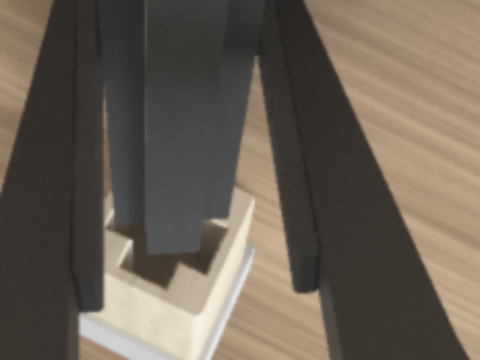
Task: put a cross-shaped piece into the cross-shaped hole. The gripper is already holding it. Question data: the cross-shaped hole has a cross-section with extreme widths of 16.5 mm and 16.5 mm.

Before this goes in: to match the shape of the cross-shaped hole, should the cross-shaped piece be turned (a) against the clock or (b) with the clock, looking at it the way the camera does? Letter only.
b

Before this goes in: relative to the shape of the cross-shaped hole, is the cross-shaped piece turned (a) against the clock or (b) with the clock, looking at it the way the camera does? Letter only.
a

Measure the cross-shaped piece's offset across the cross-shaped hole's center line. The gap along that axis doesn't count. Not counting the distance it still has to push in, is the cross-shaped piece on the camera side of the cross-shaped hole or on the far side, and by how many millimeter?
On the far side, 0.9 mm.

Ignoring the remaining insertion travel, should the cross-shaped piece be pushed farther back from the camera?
No.
